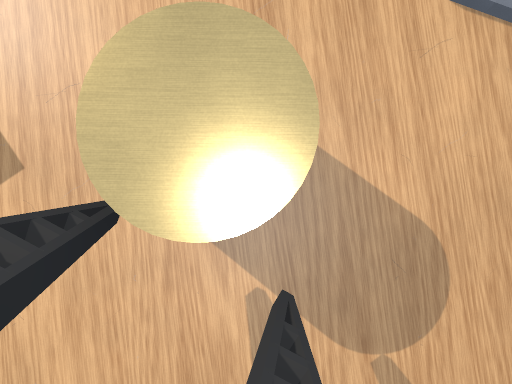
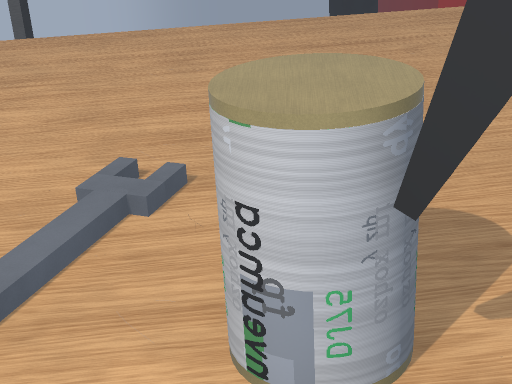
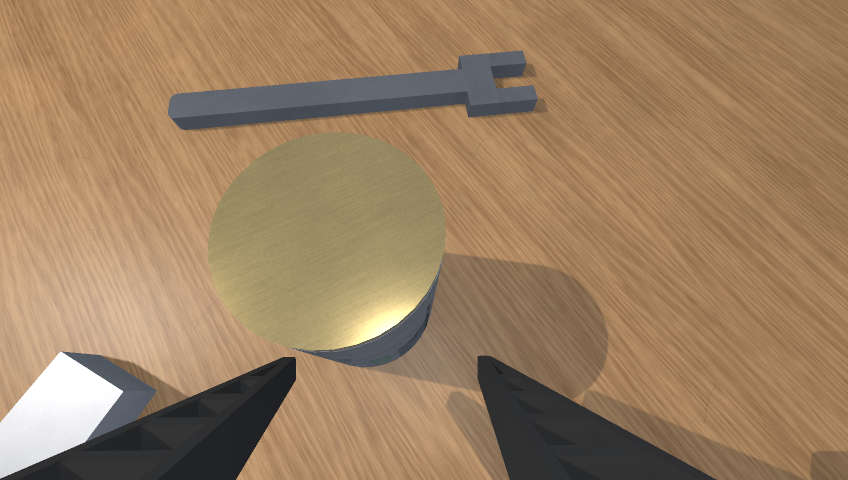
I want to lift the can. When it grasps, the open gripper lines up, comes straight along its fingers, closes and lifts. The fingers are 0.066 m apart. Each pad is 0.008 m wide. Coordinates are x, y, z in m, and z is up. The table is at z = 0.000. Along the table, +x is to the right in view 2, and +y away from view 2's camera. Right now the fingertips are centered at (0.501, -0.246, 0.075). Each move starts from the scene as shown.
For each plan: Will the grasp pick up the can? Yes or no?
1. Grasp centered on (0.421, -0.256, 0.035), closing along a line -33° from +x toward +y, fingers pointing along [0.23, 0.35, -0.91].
No
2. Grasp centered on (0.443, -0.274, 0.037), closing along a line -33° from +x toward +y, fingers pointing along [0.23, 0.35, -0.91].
No
